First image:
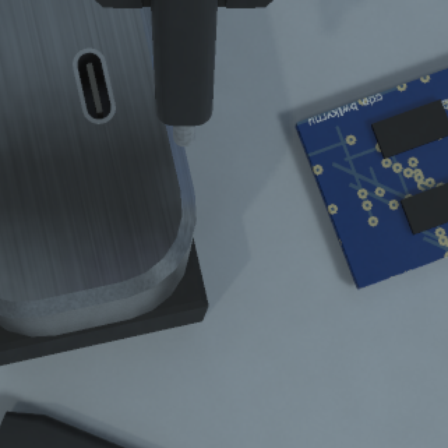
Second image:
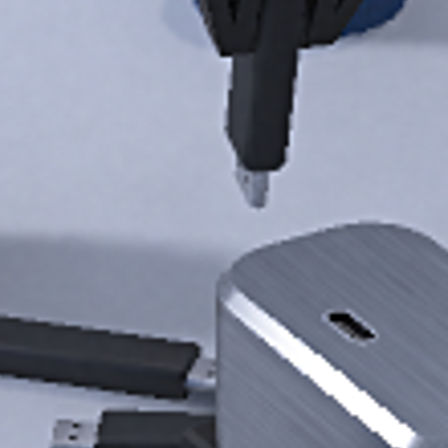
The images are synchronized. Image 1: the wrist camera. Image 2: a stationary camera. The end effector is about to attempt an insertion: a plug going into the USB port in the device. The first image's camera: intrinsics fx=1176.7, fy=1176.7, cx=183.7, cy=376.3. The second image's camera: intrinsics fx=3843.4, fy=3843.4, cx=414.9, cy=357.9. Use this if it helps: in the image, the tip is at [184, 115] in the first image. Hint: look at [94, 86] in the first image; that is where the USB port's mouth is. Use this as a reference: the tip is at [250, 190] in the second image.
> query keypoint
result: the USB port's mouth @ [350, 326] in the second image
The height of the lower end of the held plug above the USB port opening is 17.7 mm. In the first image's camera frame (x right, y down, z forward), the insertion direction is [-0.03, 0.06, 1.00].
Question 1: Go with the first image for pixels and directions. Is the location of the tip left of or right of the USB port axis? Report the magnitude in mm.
right, 10.8 mm
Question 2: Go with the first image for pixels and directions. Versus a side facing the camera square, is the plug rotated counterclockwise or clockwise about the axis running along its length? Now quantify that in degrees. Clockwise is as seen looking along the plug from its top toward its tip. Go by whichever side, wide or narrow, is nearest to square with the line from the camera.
0 deg
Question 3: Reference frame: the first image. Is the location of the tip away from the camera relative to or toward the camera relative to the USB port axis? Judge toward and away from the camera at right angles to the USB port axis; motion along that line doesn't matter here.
toward
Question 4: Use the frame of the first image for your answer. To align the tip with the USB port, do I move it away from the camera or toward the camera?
away
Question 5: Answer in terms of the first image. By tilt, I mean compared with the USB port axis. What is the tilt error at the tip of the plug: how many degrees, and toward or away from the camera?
12° toward the camera
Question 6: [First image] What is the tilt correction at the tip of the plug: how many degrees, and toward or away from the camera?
12° away from the camera
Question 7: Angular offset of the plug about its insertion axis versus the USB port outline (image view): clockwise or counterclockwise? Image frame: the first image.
clockwise
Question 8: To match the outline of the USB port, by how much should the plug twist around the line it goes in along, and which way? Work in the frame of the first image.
Anticlockwise, 13°.
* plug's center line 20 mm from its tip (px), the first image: [184, 16]
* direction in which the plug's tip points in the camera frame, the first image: [0.00, 0.27, 0.96]
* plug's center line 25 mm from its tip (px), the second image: [267, 36]
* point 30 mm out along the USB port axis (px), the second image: [353, 123]
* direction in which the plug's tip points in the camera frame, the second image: [-0.12, 0.76, 0.64]
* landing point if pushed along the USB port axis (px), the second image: [250, 308]
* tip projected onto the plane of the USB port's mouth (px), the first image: [180, 153]
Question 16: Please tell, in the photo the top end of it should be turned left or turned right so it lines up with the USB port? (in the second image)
left
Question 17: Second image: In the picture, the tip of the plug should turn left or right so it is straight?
right
